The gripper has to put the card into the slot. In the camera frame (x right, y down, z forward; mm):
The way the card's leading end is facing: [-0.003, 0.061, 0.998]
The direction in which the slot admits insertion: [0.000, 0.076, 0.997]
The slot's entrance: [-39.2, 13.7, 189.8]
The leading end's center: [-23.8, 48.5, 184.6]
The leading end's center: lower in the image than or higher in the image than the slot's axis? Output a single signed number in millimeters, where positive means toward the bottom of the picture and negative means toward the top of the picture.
35
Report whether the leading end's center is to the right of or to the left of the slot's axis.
right
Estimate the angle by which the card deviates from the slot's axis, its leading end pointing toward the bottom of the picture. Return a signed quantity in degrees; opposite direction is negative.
-1
